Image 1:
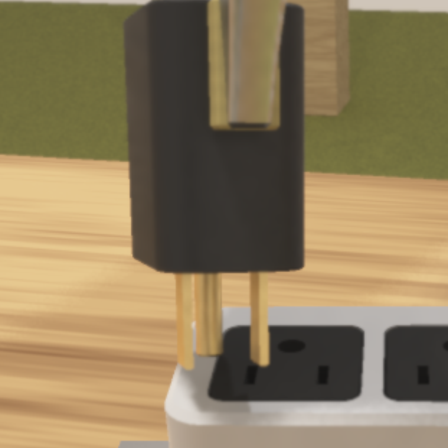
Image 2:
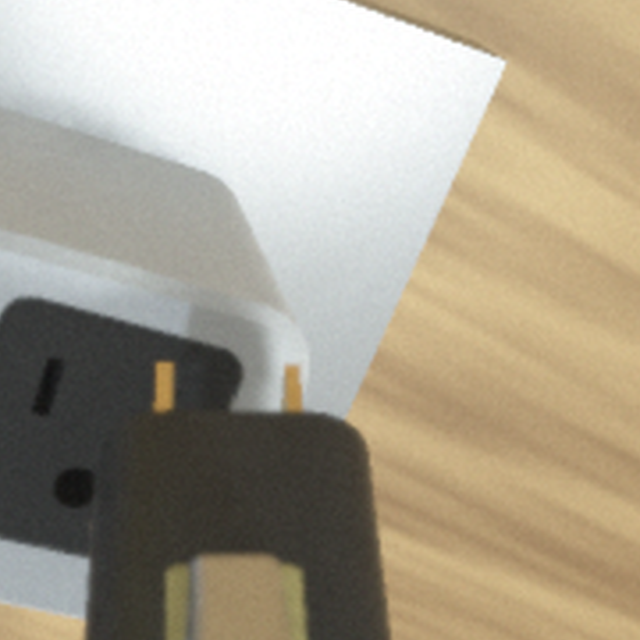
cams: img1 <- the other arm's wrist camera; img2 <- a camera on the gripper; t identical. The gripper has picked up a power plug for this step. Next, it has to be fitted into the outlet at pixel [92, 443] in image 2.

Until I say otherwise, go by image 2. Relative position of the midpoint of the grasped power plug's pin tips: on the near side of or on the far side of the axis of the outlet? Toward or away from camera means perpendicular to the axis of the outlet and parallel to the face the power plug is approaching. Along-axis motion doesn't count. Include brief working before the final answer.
Image 2: tip at (226, 420), outlet at (92, 443)
Image 1: tip at (216, 360), outlet at (289, 361)
Let g be the gap along the axis, d the offset away from image 2's camera, and s the offset to the right in image 2
s ≈ 14.4 mm
In image 2 it looks -0.8 mm out along the axis: 0.48 g + 0.87 d - 0.09 s = -0.8
In image 1 it looks 0.7 mm out along the axis: 0.88 g + 0.43 d - 0.19 s = 0.7
Solving: g = 5.0 mm, d = -2.2 mm
Final answer: Near side
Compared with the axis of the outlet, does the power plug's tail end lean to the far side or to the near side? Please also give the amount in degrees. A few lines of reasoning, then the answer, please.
If it were straight, the power plug would be seen about 29° from end-on
It's seen about 45° from end-on
Its tail end leans 45 - 29 = 16° to the far side, so its tip points to the near side
Final answer: Far side, 16°
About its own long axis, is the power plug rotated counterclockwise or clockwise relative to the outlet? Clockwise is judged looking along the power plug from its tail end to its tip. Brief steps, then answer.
Across its tip, its midline runs from (157, 419) to (294, 420)
Matched to the outlet, that would run from (161, 402) to (288, 436)
So it's rolled about 20° counterclockwise
Final answer: Counterclockwise
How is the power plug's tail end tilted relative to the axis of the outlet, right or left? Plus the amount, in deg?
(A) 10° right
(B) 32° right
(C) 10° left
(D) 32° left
C
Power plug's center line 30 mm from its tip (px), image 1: (212, 180)
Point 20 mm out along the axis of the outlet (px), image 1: (283, 256)
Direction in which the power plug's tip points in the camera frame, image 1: [0.00, 0.96, 0.27]
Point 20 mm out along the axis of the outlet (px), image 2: (104, 543)
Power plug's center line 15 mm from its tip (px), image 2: (228, 529)
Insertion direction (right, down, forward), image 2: [-0.12, -0.54, 0.83]
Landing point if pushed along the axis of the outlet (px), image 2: (219, 399)
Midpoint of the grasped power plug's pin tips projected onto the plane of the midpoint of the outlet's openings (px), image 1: (218, 384)
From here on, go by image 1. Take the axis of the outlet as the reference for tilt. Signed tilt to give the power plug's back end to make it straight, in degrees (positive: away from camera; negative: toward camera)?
-18°
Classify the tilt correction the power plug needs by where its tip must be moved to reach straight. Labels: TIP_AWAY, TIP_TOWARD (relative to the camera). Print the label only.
TIP_AWAY
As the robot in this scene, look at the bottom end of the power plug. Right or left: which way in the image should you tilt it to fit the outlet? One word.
right
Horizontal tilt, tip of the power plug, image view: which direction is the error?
Left
